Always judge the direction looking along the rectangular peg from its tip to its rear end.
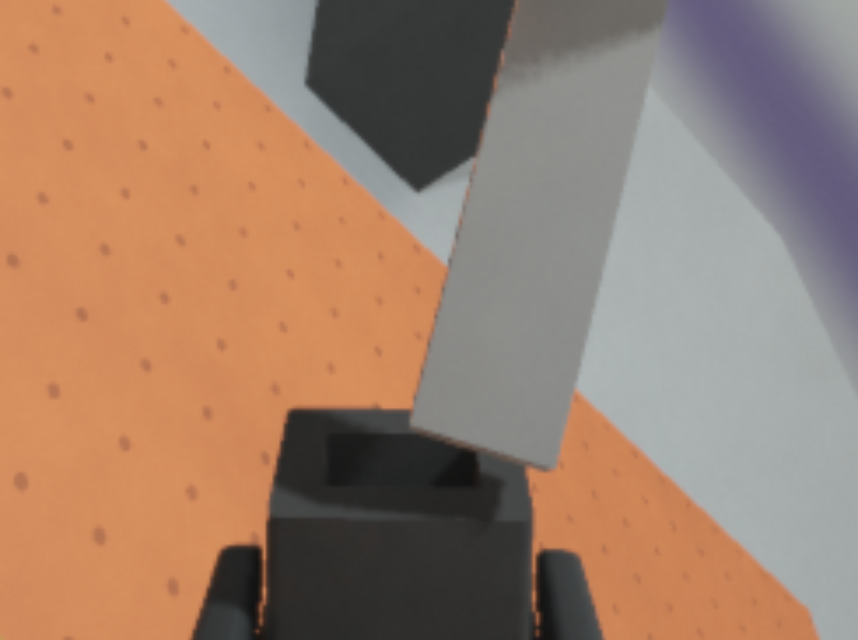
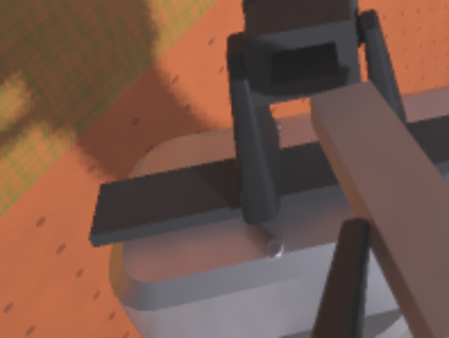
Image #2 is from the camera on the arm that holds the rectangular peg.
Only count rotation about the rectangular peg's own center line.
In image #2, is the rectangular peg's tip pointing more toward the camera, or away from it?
Away
